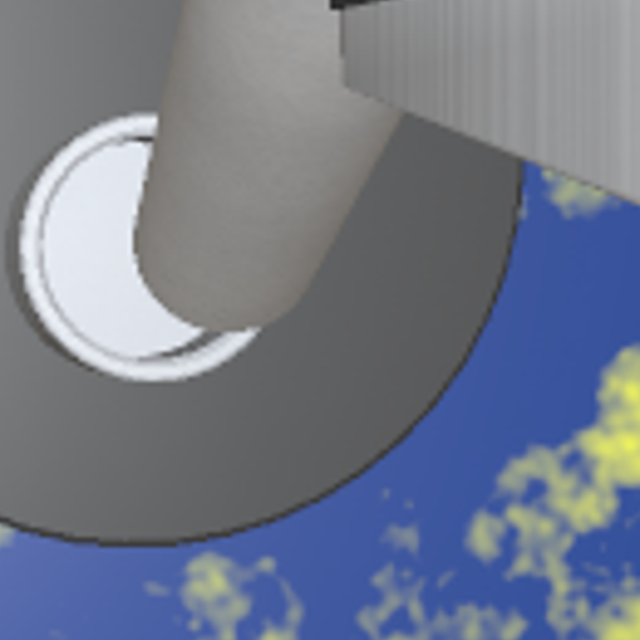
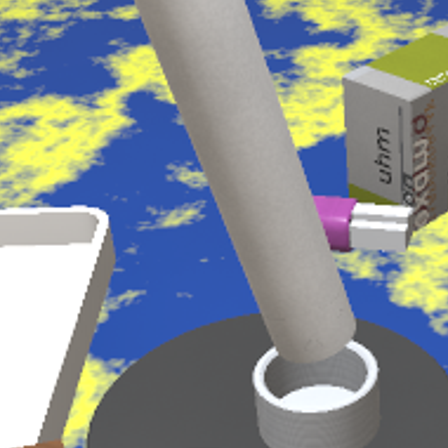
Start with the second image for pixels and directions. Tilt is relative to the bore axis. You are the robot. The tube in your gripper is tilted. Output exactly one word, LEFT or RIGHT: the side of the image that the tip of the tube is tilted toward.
RIGHT
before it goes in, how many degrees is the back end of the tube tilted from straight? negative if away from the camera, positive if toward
+4.4°
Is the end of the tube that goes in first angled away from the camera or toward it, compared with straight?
away
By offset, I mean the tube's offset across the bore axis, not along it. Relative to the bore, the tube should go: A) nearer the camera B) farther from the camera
A
